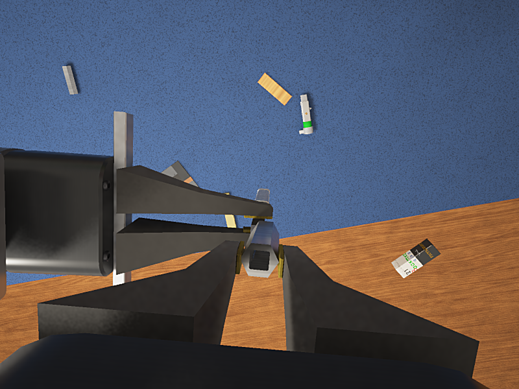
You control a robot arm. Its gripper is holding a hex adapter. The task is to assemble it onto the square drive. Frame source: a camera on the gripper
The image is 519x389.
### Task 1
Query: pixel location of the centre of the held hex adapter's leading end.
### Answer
(265, 233)
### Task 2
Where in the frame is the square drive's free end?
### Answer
(257, 231)
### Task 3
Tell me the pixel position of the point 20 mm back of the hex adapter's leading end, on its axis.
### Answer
(263, 243)
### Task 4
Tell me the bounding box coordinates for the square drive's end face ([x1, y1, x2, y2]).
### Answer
[249, 224, 264, 238]
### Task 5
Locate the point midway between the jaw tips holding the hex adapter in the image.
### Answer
(260, 251)
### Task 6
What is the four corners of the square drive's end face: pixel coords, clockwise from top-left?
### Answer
(250, 224), (264, 225), (263, 238), (249, 237)
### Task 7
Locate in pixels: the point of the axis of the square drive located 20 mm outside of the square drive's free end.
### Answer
(254, 244)
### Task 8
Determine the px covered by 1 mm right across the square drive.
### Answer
2.1
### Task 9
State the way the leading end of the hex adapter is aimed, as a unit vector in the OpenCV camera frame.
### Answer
[0.07, -0.10, 0.99]
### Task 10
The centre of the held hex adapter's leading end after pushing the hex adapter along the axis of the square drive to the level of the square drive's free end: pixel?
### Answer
(265, 232)
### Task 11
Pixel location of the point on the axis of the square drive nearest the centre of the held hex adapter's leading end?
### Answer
(257, 232)
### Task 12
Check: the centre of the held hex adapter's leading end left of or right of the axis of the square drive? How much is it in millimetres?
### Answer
Right, 4.0 mm
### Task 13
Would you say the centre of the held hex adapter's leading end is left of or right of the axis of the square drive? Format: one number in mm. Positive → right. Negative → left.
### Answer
4.0
